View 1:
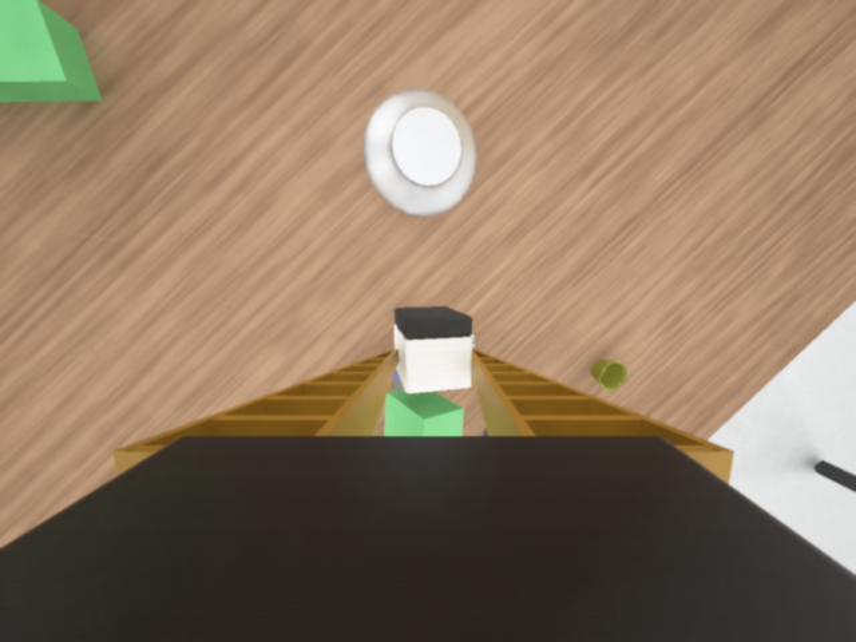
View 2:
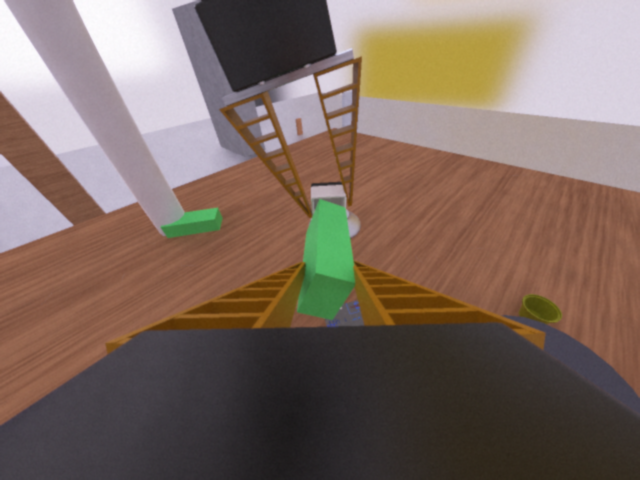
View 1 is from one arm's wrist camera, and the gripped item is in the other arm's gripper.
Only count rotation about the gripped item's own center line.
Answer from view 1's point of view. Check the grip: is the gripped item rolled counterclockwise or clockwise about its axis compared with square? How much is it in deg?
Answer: 22° counterclockwise
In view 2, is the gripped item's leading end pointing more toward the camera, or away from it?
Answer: away
